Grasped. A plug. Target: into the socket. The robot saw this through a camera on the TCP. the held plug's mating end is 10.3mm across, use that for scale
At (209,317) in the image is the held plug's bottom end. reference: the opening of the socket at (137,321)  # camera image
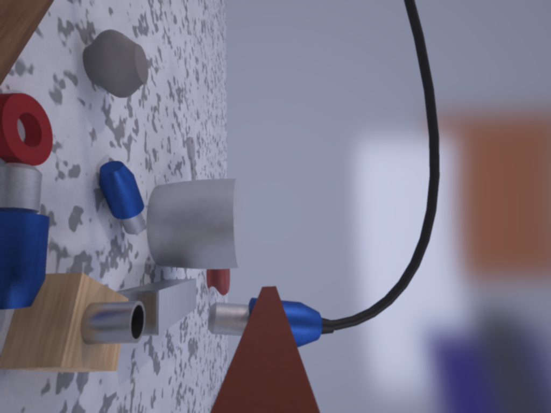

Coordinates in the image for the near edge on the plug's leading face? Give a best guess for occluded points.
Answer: (210,317)
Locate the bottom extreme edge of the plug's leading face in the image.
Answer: (207,328)
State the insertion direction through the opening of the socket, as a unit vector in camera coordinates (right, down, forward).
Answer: [-1.00, 0.03, 0.00]
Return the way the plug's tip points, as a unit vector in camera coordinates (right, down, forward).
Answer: [-0.96, -0.15, -0.22]
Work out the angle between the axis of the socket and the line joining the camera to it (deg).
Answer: 69 degrees
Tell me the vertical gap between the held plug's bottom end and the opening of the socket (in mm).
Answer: 22.9 mm
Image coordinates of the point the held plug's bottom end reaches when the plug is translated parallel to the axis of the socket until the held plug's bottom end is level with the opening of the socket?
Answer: (140,319)
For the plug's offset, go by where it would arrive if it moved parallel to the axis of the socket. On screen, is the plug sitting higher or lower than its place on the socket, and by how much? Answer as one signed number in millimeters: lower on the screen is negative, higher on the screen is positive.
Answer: +0.7 mm
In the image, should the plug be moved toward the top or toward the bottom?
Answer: Bottom
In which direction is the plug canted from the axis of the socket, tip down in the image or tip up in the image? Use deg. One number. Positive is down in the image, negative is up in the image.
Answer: -6
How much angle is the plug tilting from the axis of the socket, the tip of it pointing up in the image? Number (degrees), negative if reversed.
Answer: 6
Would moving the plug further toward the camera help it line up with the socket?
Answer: Yes
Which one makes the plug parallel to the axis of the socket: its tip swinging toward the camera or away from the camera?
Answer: Away
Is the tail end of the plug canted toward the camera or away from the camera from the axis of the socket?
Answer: Away
